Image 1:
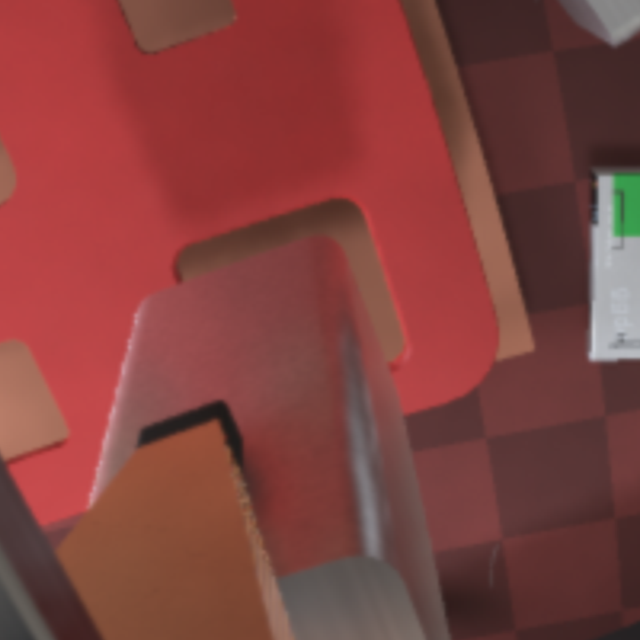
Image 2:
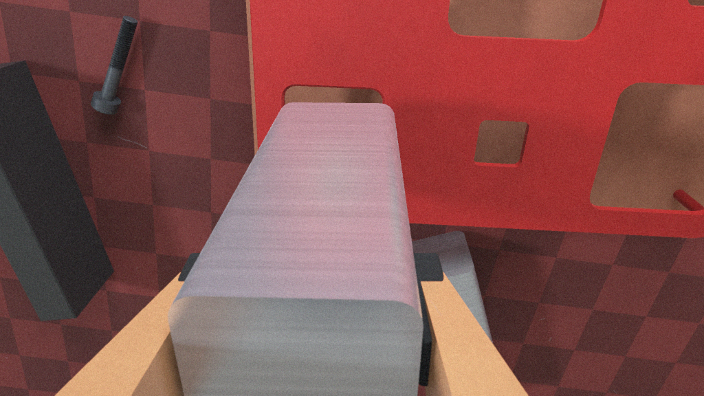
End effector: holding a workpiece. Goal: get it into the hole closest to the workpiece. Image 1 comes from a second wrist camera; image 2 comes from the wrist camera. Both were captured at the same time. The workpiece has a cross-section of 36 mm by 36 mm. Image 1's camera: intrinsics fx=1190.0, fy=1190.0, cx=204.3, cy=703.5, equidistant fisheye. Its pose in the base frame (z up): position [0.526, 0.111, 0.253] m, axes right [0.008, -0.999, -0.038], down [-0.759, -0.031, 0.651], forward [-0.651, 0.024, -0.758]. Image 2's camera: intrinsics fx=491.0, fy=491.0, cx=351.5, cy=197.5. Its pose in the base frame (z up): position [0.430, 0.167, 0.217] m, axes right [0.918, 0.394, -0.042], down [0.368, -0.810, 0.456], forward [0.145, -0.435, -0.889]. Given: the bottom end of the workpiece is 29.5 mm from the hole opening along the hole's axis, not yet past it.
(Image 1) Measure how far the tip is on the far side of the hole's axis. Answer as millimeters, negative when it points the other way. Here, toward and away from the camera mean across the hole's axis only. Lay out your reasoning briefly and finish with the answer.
Image 1: tip at [270, 358], hole at [293, 307]
Image 2: tip at [337, 157], hole at [332, 135]
Let g be the gap along the axis, d the offset away from image 1's camera, and s the offset to the right in image 1
s ≈ -4.5 mm
In image 1 it looks 8.3 mm out along the axis: 0.37 g + 0.93 d + 0.02 s = 8.3
In image 2 it looks 3.1 mm across the axis (right is positive): -1.0 d - 0.09 s = 3.1
Solving: g = 29.4 mm, d = -2.7 mm
=> -2.7
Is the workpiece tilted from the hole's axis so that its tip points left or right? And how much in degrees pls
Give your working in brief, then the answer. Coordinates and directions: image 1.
Tip at [270, 358]
50 mm back along its center line: [272, 510]
If it were straight, that would be at [273, 512]
The difference has a component of 1.7 px left
At about 7.61 px/mm, that's 1.7 / 7.61 = 0.2 mm
Its tail end leans asin(0.2 / 50) = 0° that way
=> 0°
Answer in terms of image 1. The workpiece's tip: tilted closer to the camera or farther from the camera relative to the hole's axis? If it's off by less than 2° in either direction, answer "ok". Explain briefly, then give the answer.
Tip at [270, 358]
50 mm back along its center line: [272, 510]
If it were straight, that would be at [273, 512]
The difference has a component of 2.0 px closer to the camera
At about 6.48 px/mm, that's 2.0 / 6.48 = 0.3 mm
Its tail end leans asin(0.3 / 50) = 0° that way
=> ok
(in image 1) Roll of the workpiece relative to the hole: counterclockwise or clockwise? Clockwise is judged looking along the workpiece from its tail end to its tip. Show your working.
Across its tip, its midline runs from [171, 393] to [372, 323]
Matched to the hole, that would run from [170, 390] to [373, 327]
So it's rolled about 2° counterclockwise
=> counterclockwise
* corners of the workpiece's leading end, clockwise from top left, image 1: [128, 303], [335, 227], [406, 414], [212, 478]
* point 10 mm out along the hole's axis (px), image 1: [295, 327]
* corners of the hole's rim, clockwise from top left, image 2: [283, 85], [383, 90], [377, 181], [285, 177]
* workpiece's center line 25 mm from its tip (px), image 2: [331, 191]
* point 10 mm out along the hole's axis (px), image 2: [330, 145]
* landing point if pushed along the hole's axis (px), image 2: [342, 127]
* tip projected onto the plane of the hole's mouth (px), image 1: [269, 296]
